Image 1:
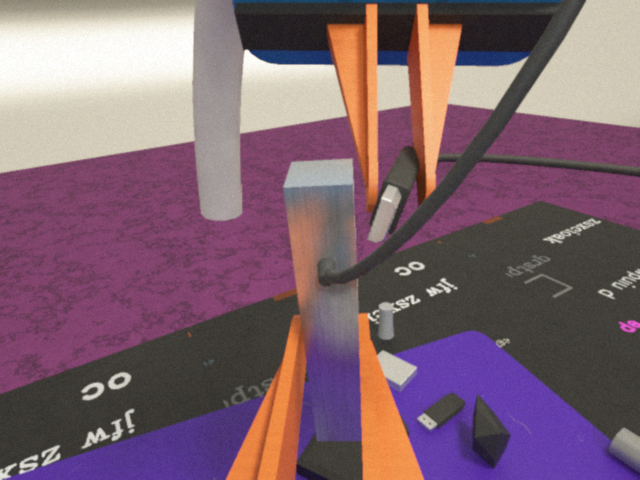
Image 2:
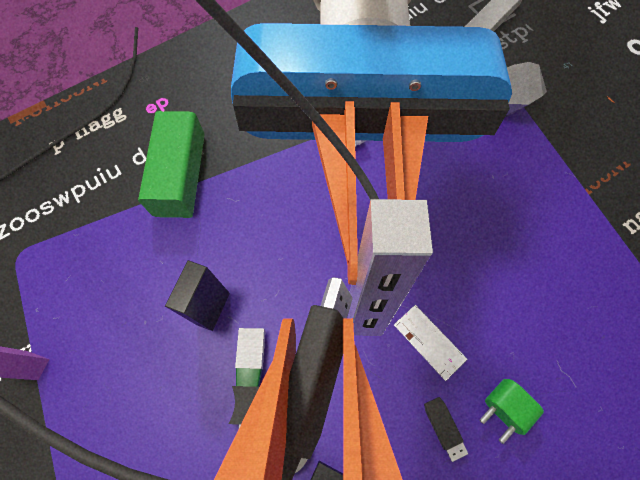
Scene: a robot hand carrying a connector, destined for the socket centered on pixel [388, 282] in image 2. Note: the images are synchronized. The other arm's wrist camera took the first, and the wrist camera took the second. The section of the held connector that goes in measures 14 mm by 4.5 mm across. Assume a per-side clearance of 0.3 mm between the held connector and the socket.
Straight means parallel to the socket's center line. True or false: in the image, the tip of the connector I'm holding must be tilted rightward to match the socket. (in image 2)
False

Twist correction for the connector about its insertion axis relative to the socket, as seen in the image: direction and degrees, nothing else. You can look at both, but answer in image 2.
clockwise 18°

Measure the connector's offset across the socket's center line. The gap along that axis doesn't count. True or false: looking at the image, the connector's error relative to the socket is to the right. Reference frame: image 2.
False

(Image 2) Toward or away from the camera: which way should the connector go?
Away from the camera
